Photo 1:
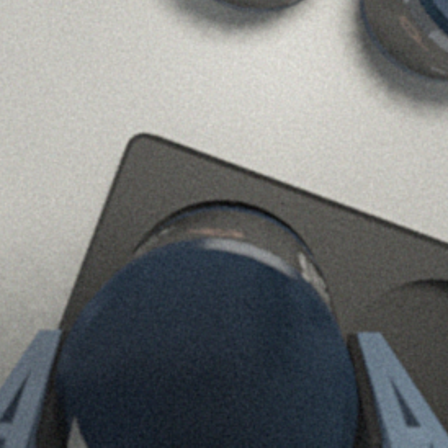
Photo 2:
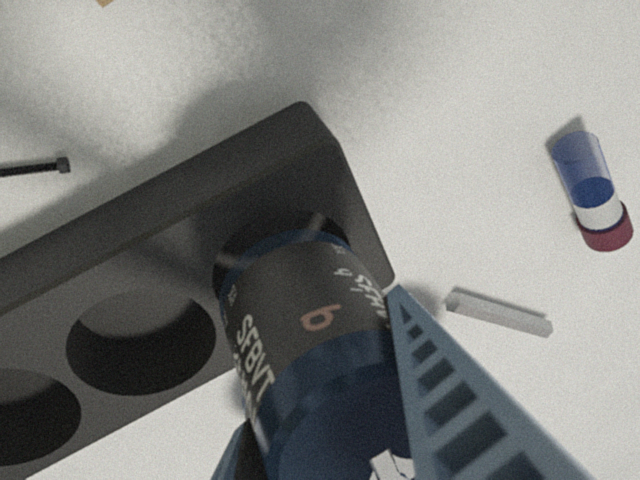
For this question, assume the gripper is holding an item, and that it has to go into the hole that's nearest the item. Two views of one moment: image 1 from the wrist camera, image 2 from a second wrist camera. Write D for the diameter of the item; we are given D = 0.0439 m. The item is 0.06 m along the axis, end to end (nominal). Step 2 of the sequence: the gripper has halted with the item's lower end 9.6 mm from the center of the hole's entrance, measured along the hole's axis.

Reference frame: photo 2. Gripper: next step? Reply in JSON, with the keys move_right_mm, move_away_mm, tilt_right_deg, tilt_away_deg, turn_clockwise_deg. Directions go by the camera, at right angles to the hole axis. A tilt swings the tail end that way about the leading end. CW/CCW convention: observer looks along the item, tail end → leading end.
{"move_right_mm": 0.4, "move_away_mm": 0.0, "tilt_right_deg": -2, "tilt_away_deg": 4, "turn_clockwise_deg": 0}
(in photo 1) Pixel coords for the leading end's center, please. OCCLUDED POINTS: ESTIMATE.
(224, 312)
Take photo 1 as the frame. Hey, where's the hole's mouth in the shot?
(222, 303)
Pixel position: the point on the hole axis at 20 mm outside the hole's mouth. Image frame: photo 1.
(223, 320)
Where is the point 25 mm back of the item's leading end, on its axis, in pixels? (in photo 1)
(217, 342)
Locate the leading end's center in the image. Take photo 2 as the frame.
(291, 290)
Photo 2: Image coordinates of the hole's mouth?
(284, 271)
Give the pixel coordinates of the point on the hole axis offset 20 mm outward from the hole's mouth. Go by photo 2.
(301, 313)
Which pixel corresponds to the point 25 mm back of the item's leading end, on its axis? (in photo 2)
(317, 343)
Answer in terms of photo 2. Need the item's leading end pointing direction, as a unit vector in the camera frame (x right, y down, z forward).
[-0.32, -0.49, 0.81]
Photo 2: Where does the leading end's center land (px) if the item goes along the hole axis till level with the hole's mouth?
(283, 271)
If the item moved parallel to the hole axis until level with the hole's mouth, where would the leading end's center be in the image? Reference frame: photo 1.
(223, 304)
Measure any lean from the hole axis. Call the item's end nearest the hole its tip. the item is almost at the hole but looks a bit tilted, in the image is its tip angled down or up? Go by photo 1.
its tip is angled up.
